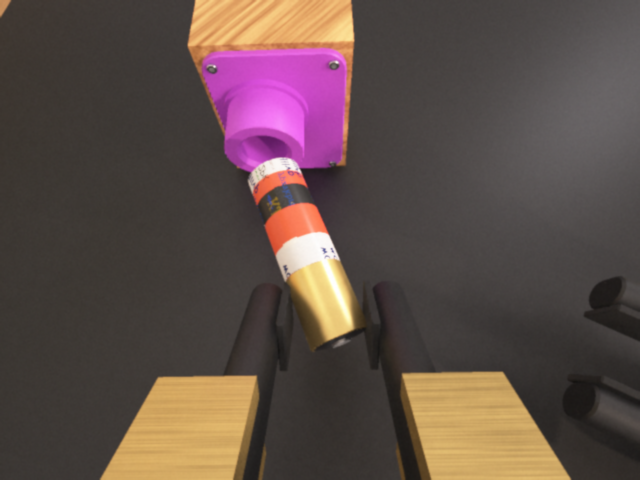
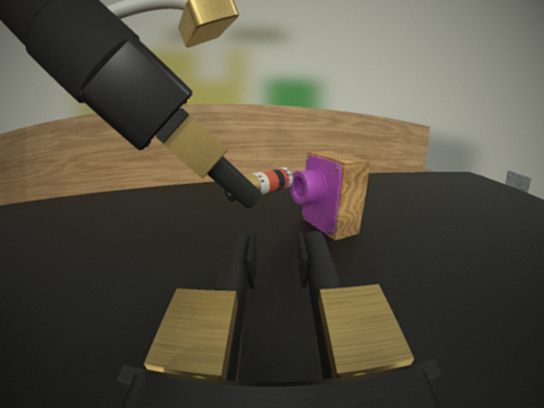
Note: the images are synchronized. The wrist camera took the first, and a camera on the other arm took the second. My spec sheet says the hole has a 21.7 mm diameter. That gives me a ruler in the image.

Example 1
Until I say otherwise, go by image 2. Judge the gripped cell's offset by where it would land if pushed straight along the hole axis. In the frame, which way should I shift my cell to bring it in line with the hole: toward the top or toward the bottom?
bottom
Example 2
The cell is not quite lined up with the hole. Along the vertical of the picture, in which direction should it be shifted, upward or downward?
Downward
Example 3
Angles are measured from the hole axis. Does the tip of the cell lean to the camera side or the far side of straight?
It leans to the far side, by 20°.
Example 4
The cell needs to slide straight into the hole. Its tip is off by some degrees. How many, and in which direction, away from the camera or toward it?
20 degrees, away from the camera.
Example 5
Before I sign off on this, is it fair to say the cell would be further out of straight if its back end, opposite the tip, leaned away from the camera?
No
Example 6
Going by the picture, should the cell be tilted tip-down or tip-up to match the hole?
tip-down
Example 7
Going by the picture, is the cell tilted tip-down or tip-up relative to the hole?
tip-up
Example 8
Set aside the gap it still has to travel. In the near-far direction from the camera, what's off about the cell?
It's too near the camera.
